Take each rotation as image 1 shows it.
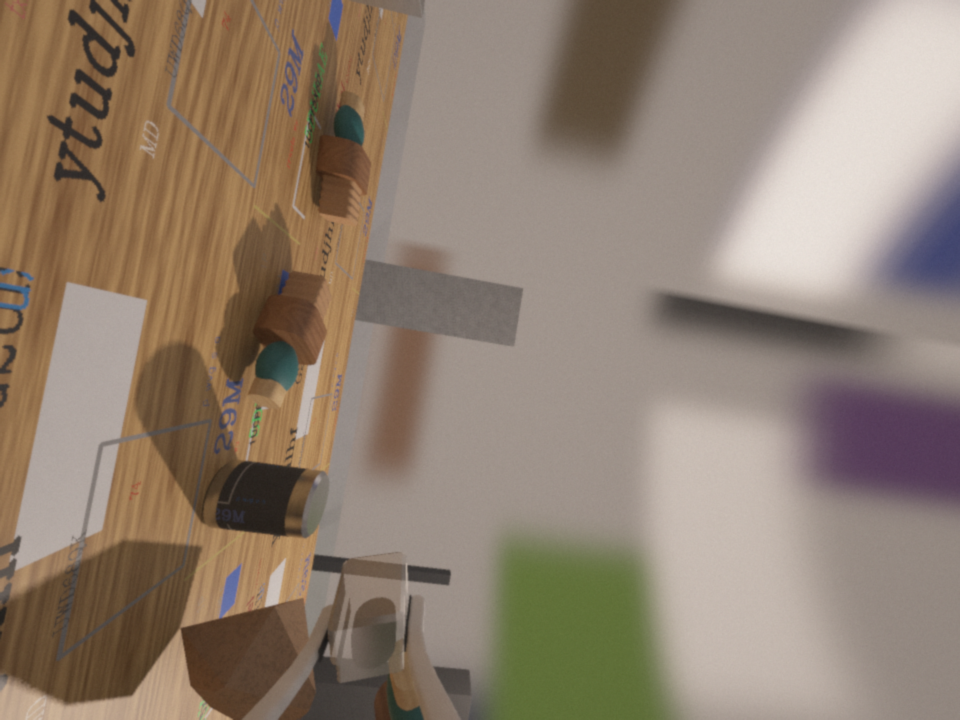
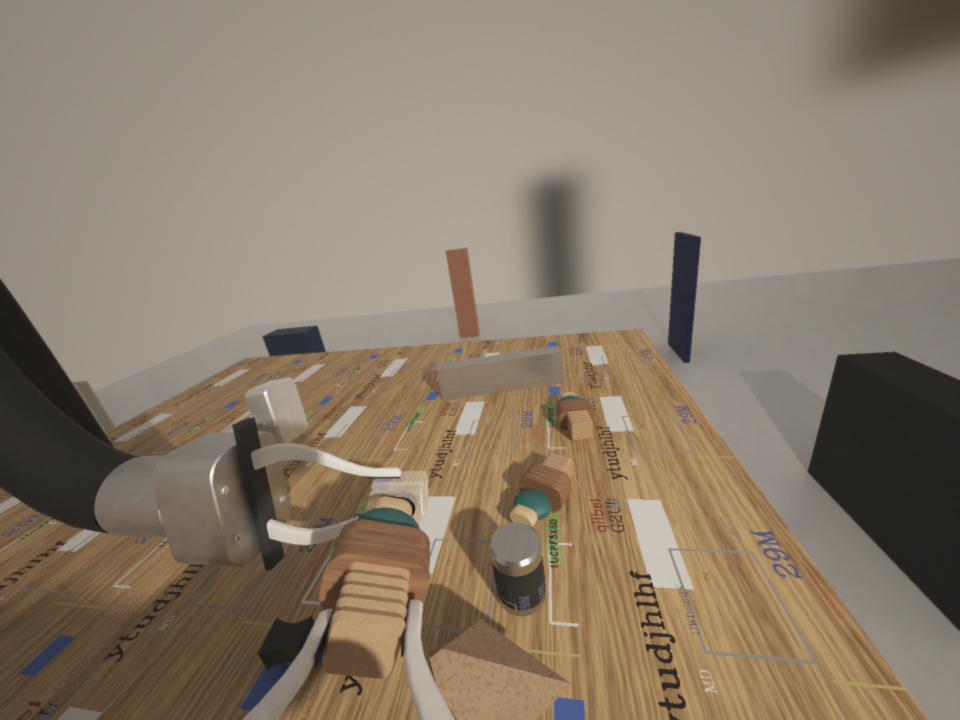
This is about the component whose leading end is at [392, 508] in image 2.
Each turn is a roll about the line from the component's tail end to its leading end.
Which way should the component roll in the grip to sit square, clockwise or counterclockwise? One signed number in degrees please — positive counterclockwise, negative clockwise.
-16
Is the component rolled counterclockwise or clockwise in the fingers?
counterclockwise
